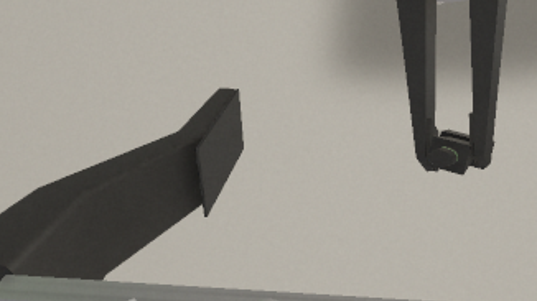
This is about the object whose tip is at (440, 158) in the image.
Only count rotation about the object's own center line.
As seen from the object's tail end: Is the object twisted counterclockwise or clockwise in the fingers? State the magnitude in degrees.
Counterclockwise, 21 degrees
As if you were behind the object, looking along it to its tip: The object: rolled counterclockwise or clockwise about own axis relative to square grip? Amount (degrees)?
Counterclockwise, 21 degrees
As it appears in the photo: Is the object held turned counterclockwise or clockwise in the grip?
Clockwise
